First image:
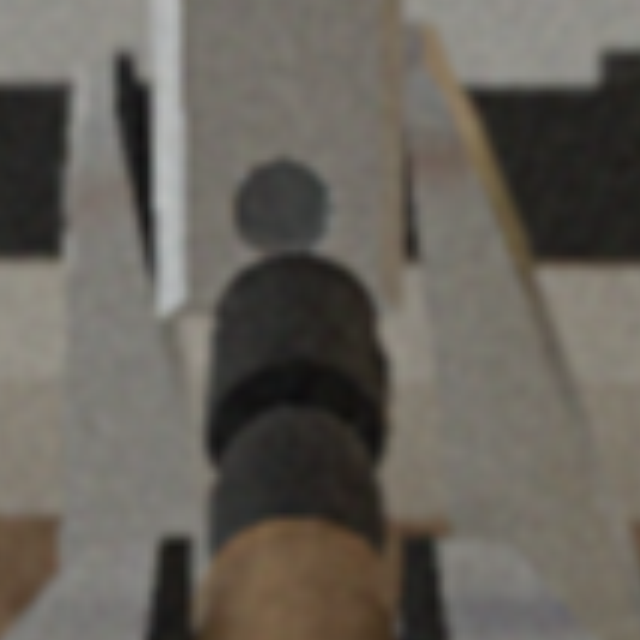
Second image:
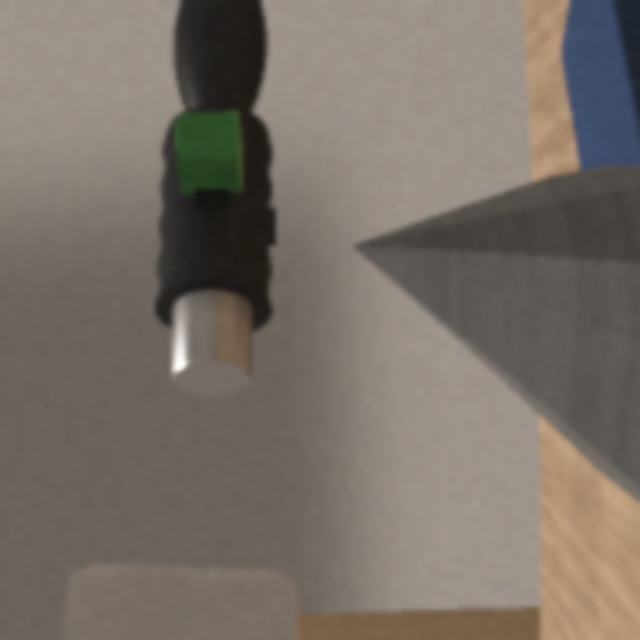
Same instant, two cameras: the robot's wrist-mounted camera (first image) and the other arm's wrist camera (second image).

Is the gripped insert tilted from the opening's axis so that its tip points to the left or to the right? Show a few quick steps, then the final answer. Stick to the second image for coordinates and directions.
Tip at x=211, y=379
30 mm back along its center line: x=219, y=92
If it were straight, that would be at x=235, y=107
The difference has a component of 17.2 px to the left
At about 11.05 px/mm, that's 17.2 / 11.05 = 1.6 mm
Its tail end leans asin(1.6 / 30) = 3° that way, so its tip points to the right
So: Right
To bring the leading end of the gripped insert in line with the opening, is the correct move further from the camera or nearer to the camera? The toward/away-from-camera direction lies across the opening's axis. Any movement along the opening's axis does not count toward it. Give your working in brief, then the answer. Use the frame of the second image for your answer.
Tip at x=211, y=379, opening at x=194, y=599
Gap along the axis ≈ 19.0 mm
Pushed straight in, it lands at x=192, y=590
Its miss has a component of 8.7 px nearer to the camera
Scale that way ≈ 5.09 px/mm
Offset = 8.7 / 5.09 = 1.7 mm
So: Further
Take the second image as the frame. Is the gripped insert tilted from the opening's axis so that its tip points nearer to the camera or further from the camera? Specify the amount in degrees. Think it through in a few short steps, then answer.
Tip at x=211, y=379
30 mm back along its center line: x=219, y=92
If it were straight, that would be at x=235, y=107
The difference has a component of 14.1 px nearer to the camera
At about 7.1 px/mm, that's 14.1 / 7.1 = 2.0 mm
Its tail end leans asin(2.0 / 30) = 4° that way, so its tip points further from the camera
So: Further, 4°
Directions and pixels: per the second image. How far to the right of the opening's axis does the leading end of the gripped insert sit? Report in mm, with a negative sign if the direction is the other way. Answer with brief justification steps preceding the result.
Tip at x=211, y=379, opening at x=194, y=599
Gap along the axis ≈ 19.0 mm
Pushed straight in, it lands at x=192, y=590
Its miss has a component of 3.1 px to the left
Scale that way ≈ 12.95 px/mm
Offset = 3.1 / 12.95 = 0.2 mm
So: -0.2
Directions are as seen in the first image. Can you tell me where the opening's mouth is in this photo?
x=283, y=209
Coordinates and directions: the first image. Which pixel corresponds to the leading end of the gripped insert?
x=295, y=298
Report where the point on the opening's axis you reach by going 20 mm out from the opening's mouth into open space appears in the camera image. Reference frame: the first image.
x=296, y=274
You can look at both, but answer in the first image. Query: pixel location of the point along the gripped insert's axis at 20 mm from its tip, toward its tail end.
x=296, y=410
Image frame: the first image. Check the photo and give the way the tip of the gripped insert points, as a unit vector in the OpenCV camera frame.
[0.02, -0.36, 0.93]
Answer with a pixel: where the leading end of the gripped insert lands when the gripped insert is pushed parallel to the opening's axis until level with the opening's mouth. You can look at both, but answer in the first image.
x=283, y=234
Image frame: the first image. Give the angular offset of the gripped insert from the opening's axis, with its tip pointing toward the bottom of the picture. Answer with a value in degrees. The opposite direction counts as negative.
-4
